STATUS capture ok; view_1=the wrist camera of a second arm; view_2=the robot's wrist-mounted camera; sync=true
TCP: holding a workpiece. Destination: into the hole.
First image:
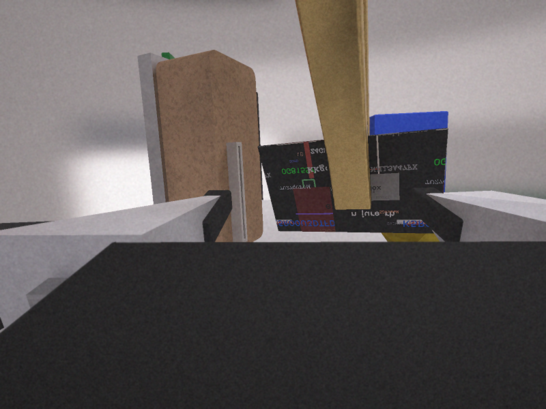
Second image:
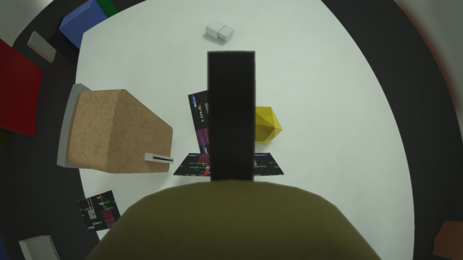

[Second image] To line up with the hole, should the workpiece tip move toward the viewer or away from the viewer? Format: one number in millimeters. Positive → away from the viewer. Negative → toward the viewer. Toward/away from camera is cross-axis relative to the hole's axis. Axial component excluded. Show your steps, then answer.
The second image: tip at (182, 162), hole at (164, 159)
The first image: tip at (268, 191), hole at (242, 193)
Let g be the gap along the axis, d the offset away from the second image's camera, and s the offset downward in the second image
s ≈ 1.2 mm
In the second image it looks 16.3 mm out along the axis: 0.94 g + 0.35 d = 16.3
In the first image it looks -1.2 mm across the axis (down is positive): 0.99 d + 0.15 s = -1.2
Solving: g = 17.9 mm, d = -1.4 mm
So: 1.4

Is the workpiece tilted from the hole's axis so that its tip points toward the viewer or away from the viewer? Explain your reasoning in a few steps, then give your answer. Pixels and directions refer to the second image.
If it were straight, the workpiece would be seen about 75° from end-on
It's seen about 74° from end-on
Its tail end leans 75 - 74 = 1° toward the viewer, so its tip points away from the viewer
So: Away

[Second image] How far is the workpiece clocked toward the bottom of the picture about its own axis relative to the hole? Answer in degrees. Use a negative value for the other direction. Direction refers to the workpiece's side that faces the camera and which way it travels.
23

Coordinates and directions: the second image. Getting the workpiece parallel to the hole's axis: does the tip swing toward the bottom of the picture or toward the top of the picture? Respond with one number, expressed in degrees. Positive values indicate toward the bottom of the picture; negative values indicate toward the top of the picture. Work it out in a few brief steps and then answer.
Tip at (182, 162)
50 mm back along its center line: (236, 163)
If it were straight, that would be at (236, 166)
The difference has a component of 3.5 px toward the top of the picture
At about 1.11 px/mm, that's 3.5 / 1.11 = 3.2 mm
Its tail end leans asin(3.2 / 50) = 4° that way, so its tip points toward the bottom of the picture
So: -4
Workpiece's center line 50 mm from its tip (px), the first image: (361, 188)
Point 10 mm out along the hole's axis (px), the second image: (174, 160)
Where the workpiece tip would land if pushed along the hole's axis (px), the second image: (164, 160)
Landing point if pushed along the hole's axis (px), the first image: (240, 191)
